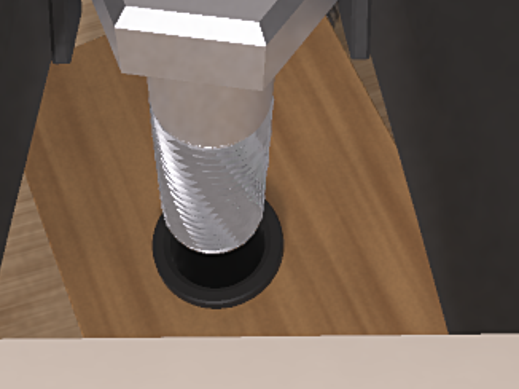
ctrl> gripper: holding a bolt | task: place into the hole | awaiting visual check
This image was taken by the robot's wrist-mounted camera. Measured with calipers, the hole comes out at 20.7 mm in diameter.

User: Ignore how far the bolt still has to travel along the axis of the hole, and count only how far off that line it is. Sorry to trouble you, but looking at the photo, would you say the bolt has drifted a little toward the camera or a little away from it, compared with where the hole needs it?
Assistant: toward
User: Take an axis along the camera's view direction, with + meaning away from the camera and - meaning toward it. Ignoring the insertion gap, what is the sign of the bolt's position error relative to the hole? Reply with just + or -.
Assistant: -
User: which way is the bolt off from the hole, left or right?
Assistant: right
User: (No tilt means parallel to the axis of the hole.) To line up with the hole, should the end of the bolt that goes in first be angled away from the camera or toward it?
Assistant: toward
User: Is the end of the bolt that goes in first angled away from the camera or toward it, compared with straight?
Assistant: away
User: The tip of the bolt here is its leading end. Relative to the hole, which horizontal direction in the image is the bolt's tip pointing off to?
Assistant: Left
